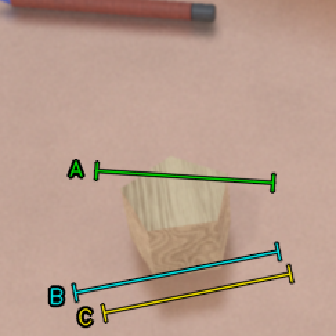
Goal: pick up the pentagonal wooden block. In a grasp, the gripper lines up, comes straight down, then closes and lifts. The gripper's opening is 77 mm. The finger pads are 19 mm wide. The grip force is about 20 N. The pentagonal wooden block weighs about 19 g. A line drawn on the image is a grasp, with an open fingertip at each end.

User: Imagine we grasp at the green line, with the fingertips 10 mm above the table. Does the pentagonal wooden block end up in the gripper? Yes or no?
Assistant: No
